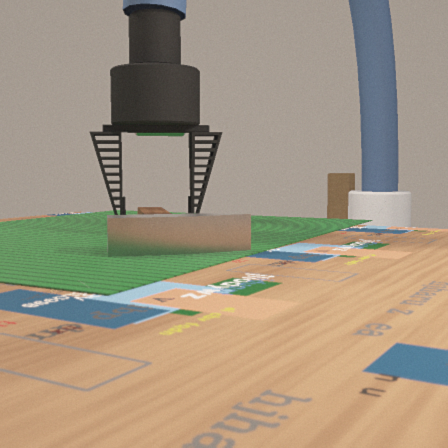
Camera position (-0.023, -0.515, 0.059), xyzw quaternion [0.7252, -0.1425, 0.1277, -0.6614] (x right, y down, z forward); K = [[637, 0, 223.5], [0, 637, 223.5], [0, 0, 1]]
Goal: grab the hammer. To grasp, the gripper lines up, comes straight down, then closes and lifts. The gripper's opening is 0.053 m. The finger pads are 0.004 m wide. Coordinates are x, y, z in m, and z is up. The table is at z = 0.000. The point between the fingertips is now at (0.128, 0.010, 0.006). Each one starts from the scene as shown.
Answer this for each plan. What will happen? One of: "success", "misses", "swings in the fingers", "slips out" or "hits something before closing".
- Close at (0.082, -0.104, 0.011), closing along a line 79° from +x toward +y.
success
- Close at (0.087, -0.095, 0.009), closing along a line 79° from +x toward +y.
success
